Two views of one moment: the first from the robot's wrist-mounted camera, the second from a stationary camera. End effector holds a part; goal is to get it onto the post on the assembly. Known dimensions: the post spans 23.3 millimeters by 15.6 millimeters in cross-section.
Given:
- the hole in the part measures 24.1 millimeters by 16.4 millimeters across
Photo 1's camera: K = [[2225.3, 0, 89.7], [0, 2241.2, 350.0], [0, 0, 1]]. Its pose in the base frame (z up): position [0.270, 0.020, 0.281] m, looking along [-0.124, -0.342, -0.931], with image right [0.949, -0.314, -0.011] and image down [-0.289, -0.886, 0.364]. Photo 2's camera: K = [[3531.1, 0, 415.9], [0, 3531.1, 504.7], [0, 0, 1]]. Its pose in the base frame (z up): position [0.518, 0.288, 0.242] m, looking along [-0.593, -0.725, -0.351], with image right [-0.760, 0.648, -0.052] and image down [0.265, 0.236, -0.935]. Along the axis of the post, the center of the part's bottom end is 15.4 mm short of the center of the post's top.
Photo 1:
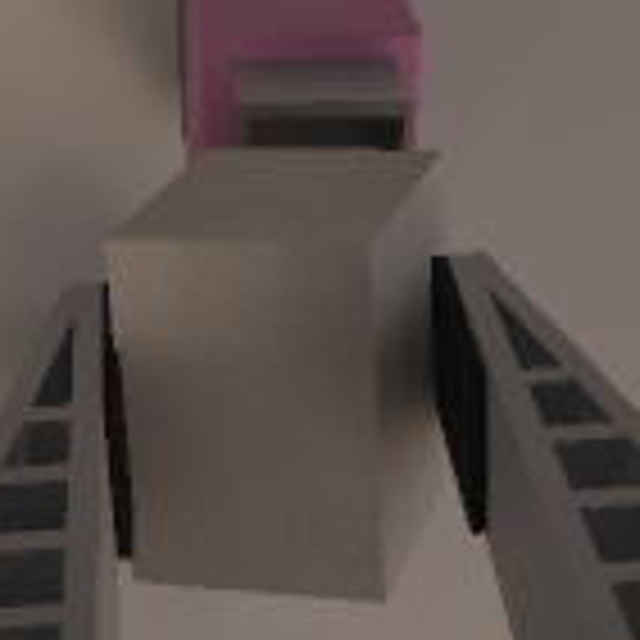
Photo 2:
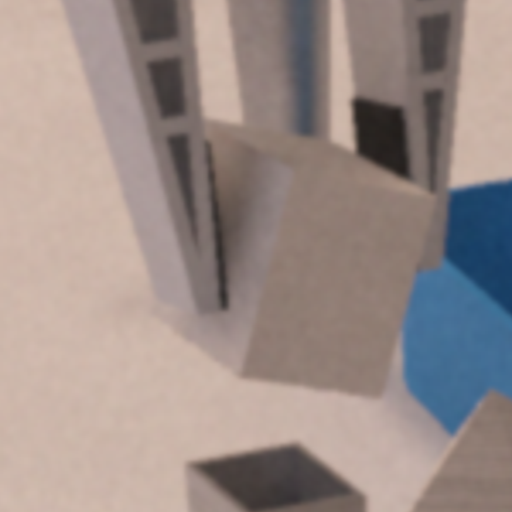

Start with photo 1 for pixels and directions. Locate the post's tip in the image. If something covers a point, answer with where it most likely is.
x=323, y=228

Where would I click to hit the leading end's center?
x=332, y=308

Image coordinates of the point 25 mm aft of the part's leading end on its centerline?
x=249, y=417

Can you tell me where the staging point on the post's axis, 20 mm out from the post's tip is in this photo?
x=344, y=305

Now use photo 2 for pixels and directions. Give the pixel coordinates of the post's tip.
x=273, y=478

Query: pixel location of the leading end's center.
x=263, y=357

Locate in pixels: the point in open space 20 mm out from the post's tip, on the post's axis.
x=263, y=326

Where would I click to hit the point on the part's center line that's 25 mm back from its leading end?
x=314, y=163

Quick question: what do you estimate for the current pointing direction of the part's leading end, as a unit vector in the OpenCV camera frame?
[-0.26, 0.94, 0.22]

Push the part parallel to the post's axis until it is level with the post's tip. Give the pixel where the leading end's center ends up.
x=272, y=473

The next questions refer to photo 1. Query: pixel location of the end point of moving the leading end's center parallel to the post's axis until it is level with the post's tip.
x=317, y=249

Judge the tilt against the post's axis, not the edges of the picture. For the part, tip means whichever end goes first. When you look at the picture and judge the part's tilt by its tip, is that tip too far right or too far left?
The tip is too far right.

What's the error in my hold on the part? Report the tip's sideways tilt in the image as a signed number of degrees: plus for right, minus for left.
18°

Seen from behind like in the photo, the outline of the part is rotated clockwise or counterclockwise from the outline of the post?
counterclockwise

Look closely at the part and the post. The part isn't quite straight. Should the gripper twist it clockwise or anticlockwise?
clockwise

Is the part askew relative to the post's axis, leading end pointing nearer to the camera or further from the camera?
further

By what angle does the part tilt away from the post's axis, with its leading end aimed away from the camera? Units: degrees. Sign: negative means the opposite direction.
6

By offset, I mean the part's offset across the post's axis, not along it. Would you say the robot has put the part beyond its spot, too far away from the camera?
Yes

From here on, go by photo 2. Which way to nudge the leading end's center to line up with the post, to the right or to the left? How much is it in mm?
right, 0.2 mm
